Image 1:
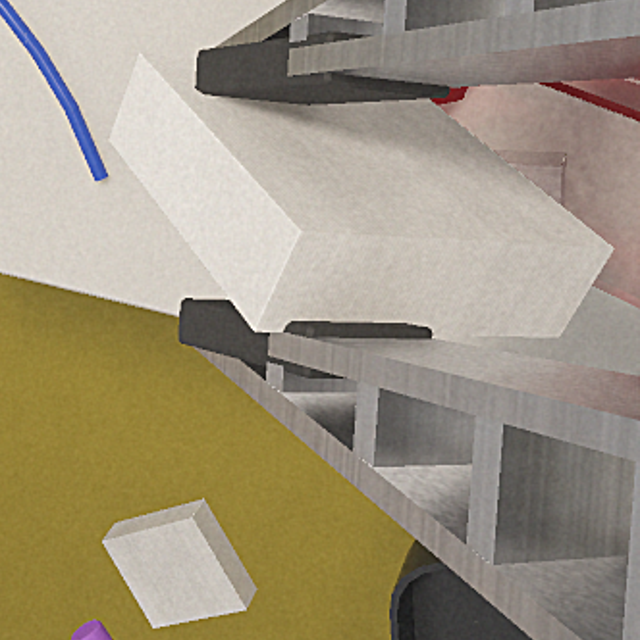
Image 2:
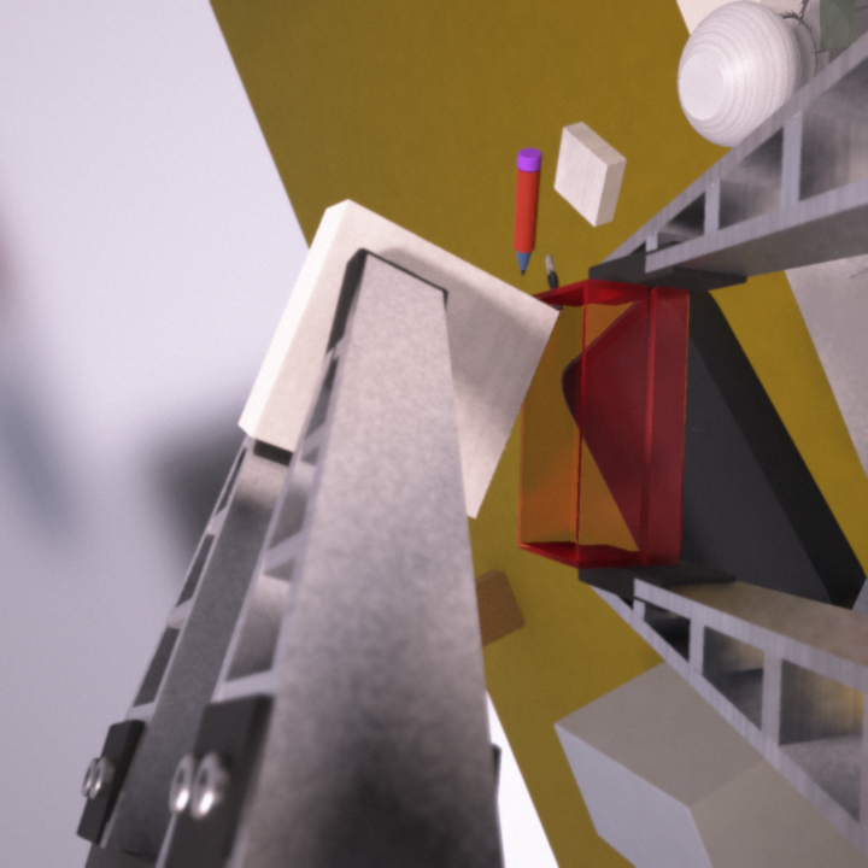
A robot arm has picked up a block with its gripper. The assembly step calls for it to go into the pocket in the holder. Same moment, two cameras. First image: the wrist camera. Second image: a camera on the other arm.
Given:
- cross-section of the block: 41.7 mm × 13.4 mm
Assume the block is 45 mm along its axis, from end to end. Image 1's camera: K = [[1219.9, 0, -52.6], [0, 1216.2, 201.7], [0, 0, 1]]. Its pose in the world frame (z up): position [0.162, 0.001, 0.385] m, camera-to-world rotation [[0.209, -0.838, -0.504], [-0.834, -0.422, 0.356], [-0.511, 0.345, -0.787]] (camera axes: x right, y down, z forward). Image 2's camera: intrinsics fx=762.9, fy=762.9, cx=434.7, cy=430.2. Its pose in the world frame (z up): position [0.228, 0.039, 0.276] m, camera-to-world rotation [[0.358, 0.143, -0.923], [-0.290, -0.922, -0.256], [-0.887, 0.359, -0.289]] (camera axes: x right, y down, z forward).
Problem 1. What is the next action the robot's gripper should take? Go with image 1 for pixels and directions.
Tilt the block's tail end 15° toward the bottom of the picture and 12° toward the viewer, pivoting on its leading end. Twist it 7° anticlockwise, as seen from its tail end. Move the block 4.6 mm toward the viewer. Then guide it straight in.
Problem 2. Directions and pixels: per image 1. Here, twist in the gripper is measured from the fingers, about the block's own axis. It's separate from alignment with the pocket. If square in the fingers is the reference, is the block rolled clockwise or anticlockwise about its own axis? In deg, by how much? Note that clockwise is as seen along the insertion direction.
31° clockwise
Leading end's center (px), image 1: (478, 199)
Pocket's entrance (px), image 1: (537, 167)
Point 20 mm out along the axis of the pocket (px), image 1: (456, 189)
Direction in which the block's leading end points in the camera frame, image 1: [0.93, 0.05, 0.36]
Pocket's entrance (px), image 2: (549, 423)
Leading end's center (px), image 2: (501, 410)
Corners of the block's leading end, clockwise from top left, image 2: (524, 311), (560, 312), (475, 518), (447, 501)
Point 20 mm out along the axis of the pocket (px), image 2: (454, 420)
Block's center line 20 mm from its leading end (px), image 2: (414, 371)
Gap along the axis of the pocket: 8.3 mm
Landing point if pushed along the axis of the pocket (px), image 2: (538, 411)
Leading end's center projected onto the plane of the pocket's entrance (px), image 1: (511, 190)
